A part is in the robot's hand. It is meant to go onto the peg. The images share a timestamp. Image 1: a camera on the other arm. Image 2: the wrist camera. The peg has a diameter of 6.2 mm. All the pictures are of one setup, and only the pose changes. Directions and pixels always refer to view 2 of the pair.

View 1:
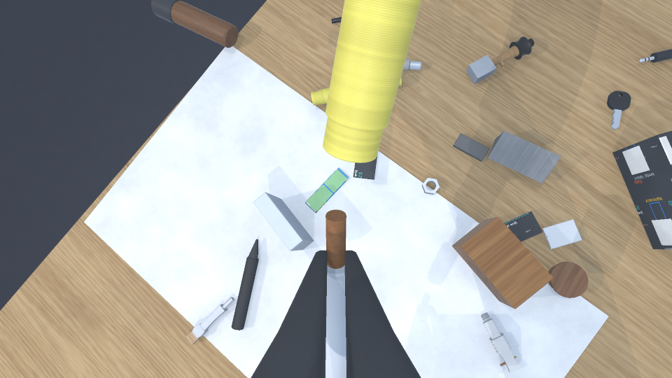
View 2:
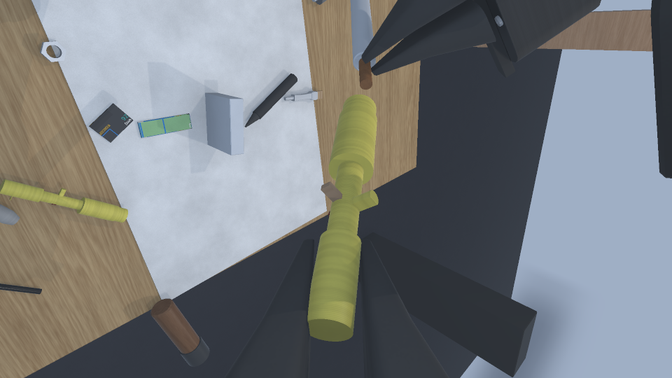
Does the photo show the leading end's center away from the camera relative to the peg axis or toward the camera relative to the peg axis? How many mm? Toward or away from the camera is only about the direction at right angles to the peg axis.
Toward, 2.2 mm
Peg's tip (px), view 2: (366, 84)

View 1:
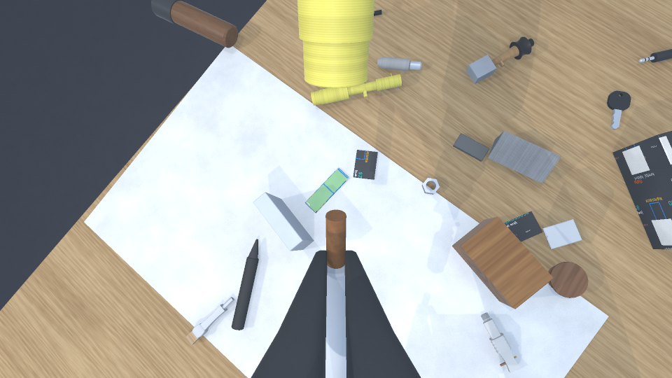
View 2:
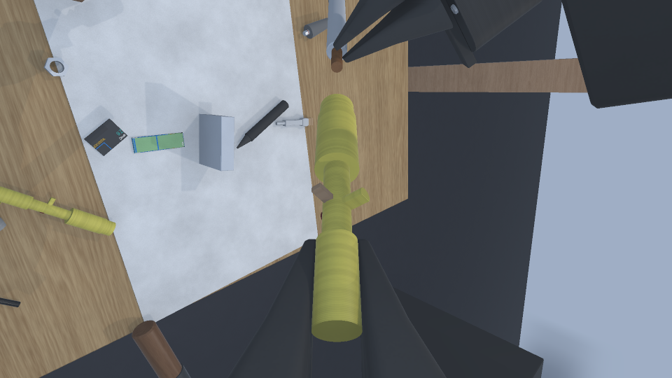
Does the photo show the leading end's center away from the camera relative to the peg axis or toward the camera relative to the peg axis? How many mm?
0.0 mm
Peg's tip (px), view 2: (336, 67)

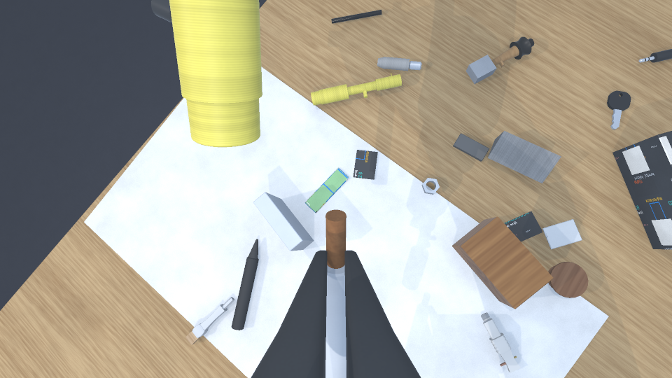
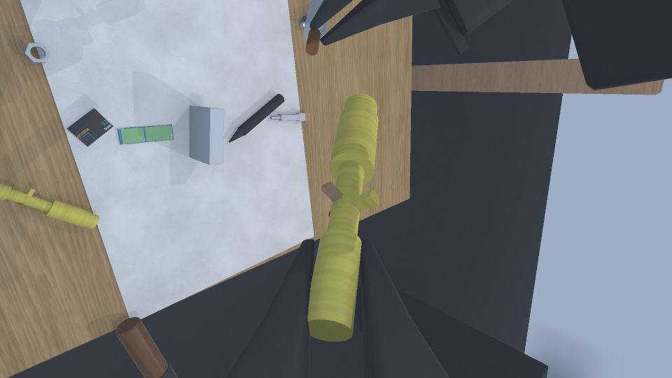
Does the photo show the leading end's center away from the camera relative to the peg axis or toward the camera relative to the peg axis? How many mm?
Away, 12.0 mm
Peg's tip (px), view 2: (311, 49)

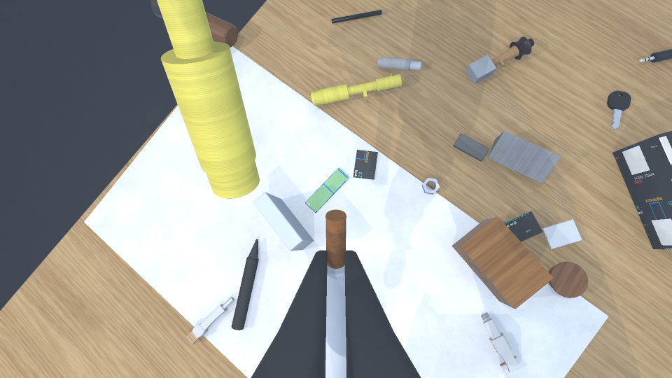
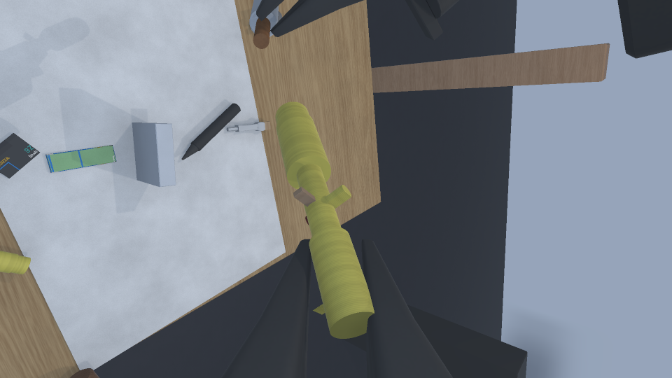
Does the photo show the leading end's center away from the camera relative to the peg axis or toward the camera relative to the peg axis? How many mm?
Away, 31.3 mm
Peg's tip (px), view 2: (261, 41)
